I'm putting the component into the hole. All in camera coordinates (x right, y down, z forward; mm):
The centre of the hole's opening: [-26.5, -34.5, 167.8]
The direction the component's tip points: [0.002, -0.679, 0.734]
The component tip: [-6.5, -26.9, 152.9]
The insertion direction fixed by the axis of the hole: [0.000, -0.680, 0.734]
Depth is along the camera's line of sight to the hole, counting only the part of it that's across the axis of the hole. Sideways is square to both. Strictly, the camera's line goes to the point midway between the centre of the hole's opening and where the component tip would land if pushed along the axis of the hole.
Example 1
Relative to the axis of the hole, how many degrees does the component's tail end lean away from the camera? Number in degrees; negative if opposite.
0

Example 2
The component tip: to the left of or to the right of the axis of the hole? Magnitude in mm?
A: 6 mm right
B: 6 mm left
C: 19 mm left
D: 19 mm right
D

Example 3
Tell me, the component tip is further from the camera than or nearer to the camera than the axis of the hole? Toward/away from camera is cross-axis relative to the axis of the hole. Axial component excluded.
Nearer
